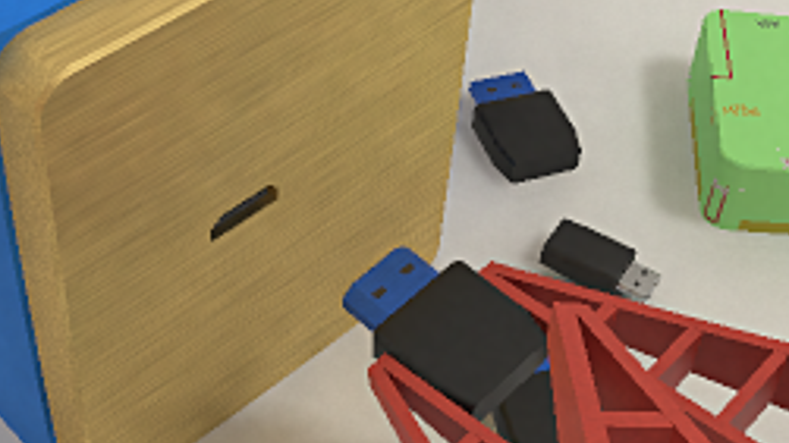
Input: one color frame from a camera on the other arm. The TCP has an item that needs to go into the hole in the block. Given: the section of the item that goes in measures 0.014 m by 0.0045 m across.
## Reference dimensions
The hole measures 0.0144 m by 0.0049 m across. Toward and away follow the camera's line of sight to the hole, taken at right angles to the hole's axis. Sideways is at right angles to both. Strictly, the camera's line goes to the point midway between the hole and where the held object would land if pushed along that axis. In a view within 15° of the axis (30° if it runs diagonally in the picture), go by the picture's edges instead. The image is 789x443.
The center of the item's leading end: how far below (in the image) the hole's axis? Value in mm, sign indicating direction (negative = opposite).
-5.3
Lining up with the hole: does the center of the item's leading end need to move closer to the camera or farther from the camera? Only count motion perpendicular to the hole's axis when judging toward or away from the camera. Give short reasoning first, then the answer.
Tip at (374, 273), hole at (245, 210)
Gap along the axis ≈ 22.1 mm
Pushed straight in, it lands at (278, 195)
Its miss has a component of 16.2 px farther from the camera
Scale that way ≈ 3.08 px/mm
Offset = 16.2 / 3.08 = 5.3 mm
Answer: closer
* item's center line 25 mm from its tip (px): (492, 368)
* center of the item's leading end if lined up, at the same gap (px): (341, 290)
